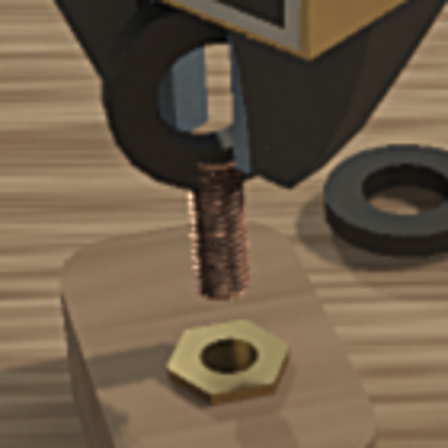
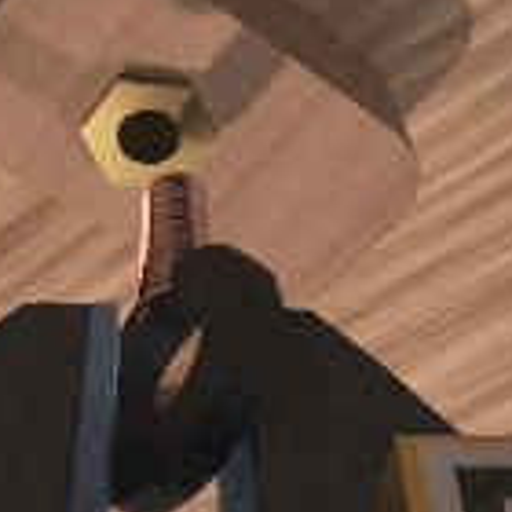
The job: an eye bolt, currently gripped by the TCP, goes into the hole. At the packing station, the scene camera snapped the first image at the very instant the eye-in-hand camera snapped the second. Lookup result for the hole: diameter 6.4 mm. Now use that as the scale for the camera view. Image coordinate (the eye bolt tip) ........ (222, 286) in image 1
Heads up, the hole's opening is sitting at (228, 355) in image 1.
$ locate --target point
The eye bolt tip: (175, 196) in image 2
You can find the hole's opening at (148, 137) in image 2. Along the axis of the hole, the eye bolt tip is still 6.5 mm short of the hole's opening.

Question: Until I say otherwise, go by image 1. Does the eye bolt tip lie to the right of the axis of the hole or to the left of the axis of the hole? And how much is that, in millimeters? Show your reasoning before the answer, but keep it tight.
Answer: Tip at (222, 286), hole at (228, 355)
Gap along the axis ≈ 6.5 mm
Pushed straight in, it lands at (224, 335)
Its miss has a component of 2.8 px left
Scale that way ≈ 9.28 px/mm
Offset = 2.8 / 9.28 = 0.3 mm
So: left, 0.3 mm
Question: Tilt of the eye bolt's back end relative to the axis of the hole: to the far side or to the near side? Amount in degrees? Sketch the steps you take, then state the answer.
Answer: If it were straight, the eye bolt would be seen about 54° from end-on
It's seen about 54° from end-on
Its back end leans 54 - 54 = 0°
So: 0°
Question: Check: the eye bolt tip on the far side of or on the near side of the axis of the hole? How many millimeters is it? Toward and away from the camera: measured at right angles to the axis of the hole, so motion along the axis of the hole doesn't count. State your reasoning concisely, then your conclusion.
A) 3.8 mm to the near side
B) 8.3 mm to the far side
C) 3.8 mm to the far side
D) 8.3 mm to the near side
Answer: Image 1: tip at (222, 286), hole at (228, 355)
Image 2: tip at (175, 196), hole at (148, 137)
Let g be the gap along the axis, d the offset away from image 1's camera, and s the offset to the right in image 1
s ≈ -0.3 mm
In image 1 it looks 7.4 mm out along the axis: 0.8 g + 0.61 d = 7.4
In image 2 it looks 2.9 mm across the axis (right is positive): 0.71 d - 0.7 s = 2.9
Solving: g = 6.4 mm, d = 3.8 mm
So: C
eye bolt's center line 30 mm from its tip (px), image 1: (207, 36)
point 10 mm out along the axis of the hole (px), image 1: (224, 279)
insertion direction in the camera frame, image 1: [-0.01, 0.76, 0.65]
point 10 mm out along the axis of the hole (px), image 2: (145, 194)
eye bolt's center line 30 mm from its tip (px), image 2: (172, 437)
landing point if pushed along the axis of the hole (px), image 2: (176, 159)
